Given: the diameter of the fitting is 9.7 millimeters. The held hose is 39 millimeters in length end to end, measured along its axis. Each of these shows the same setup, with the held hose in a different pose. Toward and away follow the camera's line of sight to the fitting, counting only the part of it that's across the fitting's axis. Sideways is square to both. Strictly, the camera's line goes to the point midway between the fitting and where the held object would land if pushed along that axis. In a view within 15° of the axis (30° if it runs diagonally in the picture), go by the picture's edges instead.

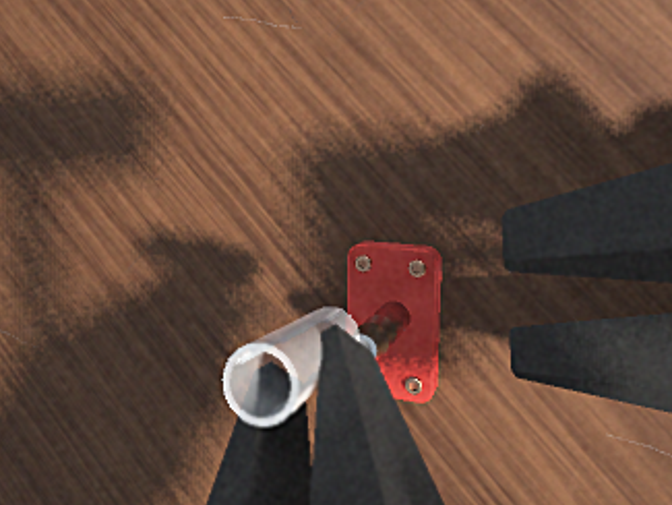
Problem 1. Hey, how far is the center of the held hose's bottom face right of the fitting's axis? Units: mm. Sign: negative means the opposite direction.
0.0
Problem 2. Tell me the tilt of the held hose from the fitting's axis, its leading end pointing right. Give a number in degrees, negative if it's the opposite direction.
-6
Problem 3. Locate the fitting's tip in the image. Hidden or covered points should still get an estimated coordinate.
(362, 349)
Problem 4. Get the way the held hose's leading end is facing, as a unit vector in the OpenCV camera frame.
[0.29, 0.02, 0.96]

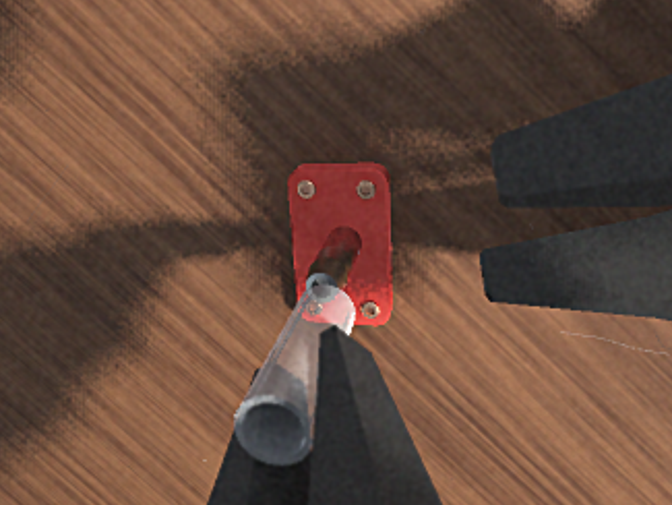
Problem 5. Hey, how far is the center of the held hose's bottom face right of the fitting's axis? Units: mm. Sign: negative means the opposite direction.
3.1
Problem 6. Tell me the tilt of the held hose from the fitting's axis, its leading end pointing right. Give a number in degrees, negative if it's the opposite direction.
0
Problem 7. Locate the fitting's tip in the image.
(321, 288)
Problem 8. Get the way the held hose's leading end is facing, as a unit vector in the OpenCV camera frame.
[0.21, -0.30, 0.93]

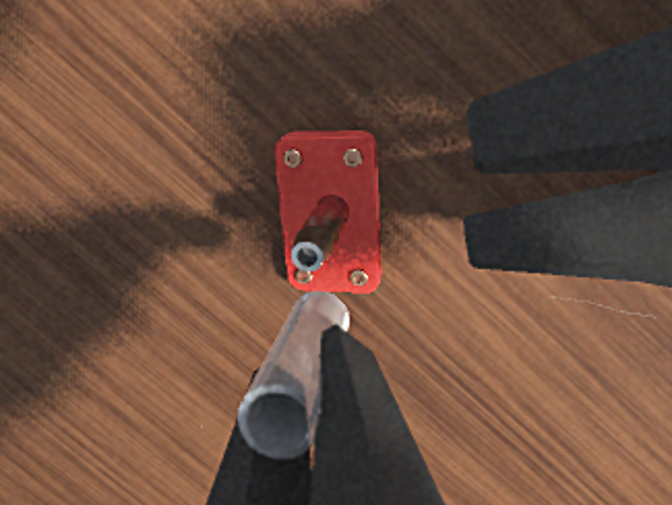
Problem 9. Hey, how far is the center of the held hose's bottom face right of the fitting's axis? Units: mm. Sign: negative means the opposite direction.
8.5
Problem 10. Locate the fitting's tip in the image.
(307, 257)
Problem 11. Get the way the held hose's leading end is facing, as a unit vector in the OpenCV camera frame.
[0.16, -0.23, 0.96]

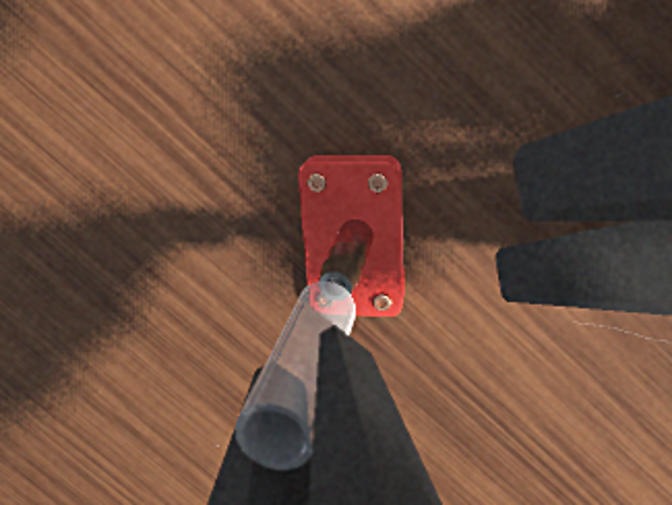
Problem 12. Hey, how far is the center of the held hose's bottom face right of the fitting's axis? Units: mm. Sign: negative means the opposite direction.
0.0
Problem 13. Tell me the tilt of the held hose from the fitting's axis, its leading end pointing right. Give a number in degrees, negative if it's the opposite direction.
0
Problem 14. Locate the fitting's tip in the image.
(335, 286)
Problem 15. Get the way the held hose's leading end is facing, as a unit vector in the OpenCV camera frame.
[0.21, -0.36, 0.91]
